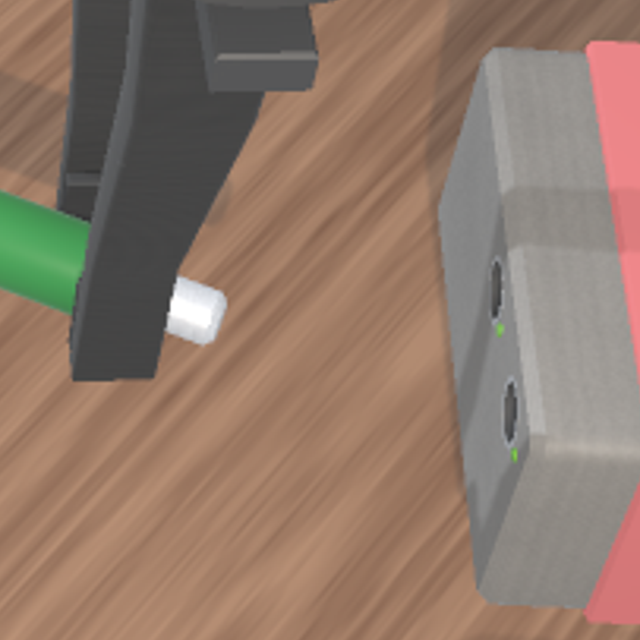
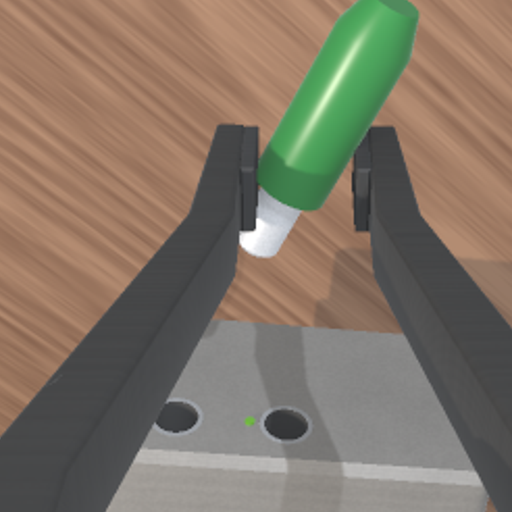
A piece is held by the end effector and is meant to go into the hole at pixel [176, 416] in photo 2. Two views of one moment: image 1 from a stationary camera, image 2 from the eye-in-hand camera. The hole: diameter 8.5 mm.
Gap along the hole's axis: 41.8 mm
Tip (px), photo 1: [220, 321]
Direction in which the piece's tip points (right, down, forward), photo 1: [0.94, 0.32, -0.14]
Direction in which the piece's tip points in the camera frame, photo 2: [-0.47, 0.80, 0.37]
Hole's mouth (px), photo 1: [510, 412]

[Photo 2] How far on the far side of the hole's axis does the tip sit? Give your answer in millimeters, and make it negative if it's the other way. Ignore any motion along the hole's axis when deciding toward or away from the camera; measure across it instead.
-2.4

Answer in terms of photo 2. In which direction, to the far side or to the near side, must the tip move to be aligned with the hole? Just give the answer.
Far side

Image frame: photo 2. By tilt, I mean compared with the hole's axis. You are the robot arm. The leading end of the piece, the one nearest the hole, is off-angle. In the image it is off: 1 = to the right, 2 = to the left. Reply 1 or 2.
2

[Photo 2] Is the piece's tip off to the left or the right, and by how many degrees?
The left, 20°

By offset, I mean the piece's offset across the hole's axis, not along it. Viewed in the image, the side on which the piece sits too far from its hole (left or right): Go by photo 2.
Right

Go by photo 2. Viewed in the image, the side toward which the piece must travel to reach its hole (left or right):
Left

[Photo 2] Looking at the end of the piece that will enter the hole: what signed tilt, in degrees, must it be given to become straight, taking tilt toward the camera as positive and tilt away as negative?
2°

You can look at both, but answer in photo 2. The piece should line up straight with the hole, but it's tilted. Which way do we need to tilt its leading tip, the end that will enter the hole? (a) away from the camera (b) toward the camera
b
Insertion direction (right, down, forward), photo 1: [0.99, 0.08, 0.10]
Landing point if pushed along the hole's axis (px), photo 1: [505, 337]
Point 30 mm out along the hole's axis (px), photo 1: [302, 401]
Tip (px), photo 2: [254, 246]
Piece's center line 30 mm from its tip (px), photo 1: [27, 249]
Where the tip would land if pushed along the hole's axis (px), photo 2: [234, 428]
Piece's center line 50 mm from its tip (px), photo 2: [390, 10]
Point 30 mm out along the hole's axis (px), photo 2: [186, 288]

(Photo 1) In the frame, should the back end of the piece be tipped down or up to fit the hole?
down
